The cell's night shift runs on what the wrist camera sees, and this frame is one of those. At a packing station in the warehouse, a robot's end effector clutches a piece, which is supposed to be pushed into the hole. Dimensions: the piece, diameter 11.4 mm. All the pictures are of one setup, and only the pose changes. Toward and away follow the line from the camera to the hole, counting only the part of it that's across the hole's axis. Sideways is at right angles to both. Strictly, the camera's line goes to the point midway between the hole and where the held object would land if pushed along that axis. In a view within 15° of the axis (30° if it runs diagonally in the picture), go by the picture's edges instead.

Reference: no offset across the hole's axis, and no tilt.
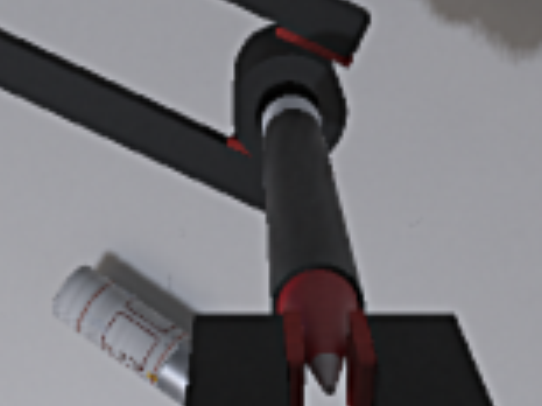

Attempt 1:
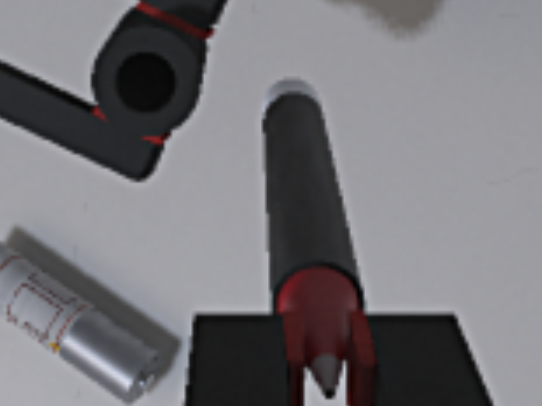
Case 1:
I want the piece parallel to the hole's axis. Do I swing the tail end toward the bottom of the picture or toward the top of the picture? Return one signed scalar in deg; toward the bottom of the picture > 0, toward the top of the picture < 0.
-1.5

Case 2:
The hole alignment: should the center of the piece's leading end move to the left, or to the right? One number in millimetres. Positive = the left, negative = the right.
30.1

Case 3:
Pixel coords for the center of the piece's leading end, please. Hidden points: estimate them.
(291, 106)

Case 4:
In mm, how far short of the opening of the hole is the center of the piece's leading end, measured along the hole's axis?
Hard to tell when looking along the axis: about 23 to 56 mm. A look from the side would help.

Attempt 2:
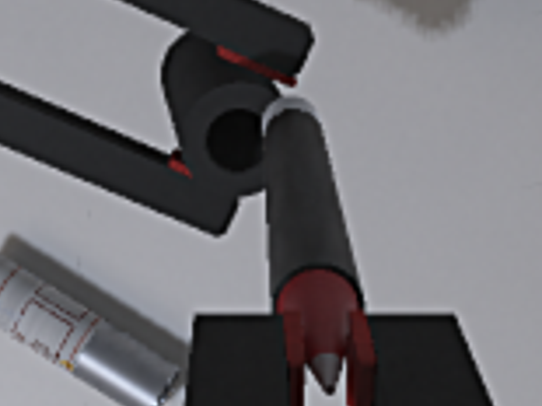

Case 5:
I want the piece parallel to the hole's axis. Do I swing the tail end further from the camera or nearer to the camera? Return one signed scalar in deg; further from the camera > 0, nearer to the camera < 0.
8.1

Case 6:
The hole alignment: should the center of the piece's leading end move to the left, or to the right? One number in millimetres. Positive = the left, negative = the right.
10.6

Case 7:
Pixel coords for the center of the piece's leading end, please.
(291, 124)

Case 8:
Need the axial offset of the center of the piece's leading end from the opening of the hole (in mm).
3.2

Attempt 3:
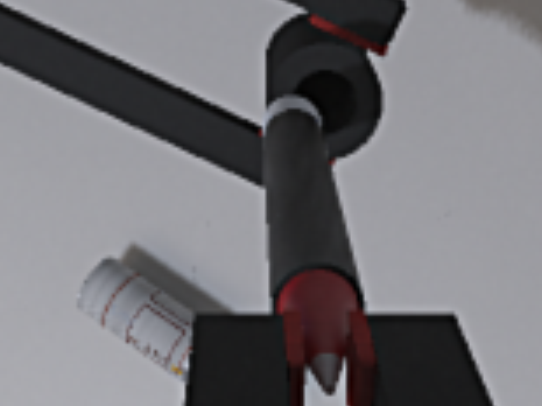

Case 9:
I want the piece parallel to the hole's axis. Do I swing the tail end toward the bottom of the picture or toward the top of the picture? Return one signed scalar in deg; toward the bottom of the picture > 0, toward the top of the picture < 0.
0.3

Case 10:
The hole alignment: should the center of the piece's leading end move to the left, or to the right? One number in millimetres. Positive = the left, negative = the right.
-6.8

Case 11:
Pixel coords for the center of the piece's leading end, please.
(291, 124)

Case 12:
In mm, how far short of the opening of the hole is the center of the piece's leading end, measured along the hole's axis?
Hard to tell when looking along the axis: about 3 to 33 mm. A look from the side would help.

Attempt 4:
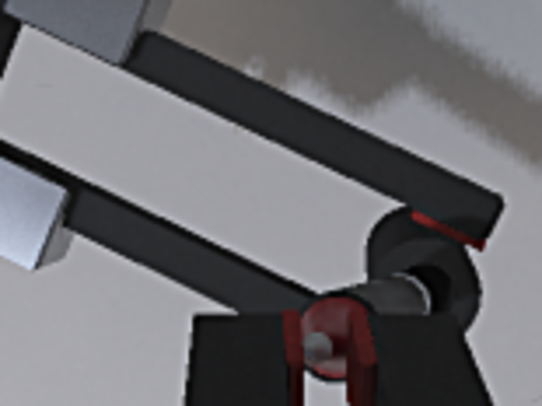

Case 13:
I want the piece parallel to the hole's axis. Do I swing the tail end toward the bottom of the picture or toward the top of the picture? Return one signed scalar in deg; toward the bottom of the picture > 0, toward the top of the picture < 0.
9.5

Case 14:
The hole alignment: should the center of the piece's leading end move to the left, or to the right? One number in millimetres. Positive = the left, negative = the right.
-5.3

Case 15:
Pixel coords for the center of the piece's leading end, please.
(400, 303)

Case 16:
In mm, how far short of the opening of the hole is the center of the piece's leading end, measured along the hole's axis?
Hard to tell when looking along the axis: about 6 to 38 mm. A look from the side would help.

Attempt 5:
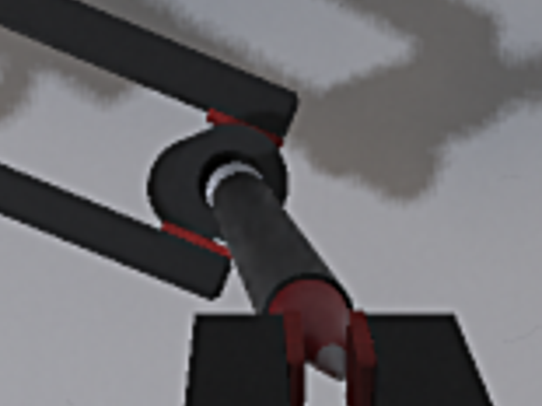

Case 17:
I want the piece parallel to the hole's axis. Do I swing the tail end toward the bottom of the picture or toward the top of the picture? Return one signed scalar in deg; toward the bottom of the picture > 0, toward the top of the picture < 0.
-8.7

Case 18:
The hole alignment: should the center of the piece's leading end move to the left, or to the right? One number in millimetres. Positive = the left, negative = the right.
0.0

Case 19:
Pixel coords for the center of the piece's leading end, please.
(235, 191)

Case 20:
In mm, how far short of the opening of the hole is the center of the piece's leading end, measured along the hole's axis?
Hard to tell when looking along the axis: about 0 to 30 mm. A look from the side would help.

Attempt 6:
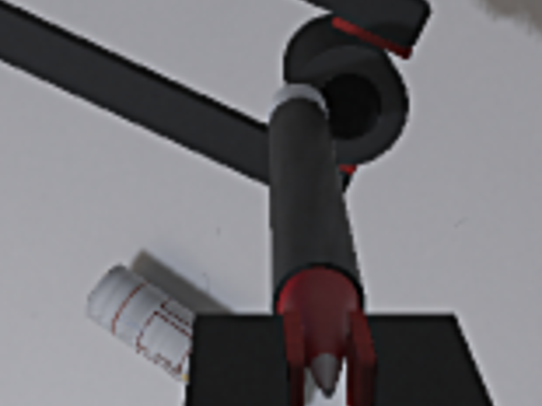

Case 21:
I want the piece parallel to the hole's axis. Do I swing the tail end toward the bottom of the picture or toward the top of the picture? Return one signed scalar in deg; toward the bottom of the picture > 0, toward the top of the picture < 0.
-1.0

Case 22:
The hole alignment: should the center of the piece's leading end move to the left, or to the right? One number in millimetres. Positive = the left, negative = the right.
-10.1

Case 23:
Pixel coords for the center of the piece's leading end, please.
(296, 111)

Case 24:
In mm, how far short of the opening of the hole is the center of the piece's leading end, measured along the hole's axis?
Hard to tell when looking along the axis: about 0 to 25 mm. A look from the side would help.

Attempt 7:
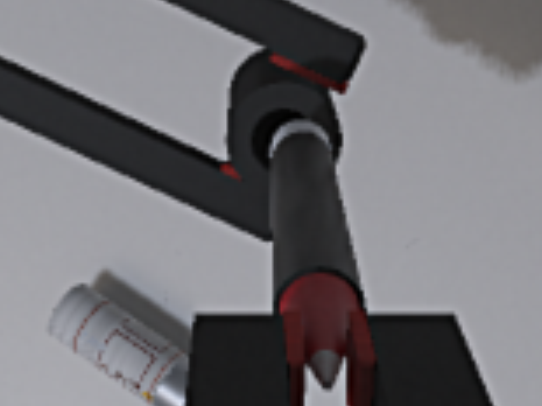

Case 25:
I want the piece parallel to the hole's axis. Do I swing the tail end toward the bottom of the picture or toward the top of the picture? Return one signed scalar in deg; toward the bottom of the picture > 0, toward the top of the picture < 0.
2.2

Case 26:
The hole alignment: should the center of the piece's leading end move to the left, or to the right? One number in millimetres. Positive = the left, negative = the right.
3.0

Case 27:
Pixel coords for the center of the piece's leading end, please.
(300, 148)

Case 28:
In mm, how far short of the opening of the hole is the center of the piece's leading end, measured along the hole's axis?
Hard to tell when looking along the axis: about 3 to 34 mm. A look from the side would help.
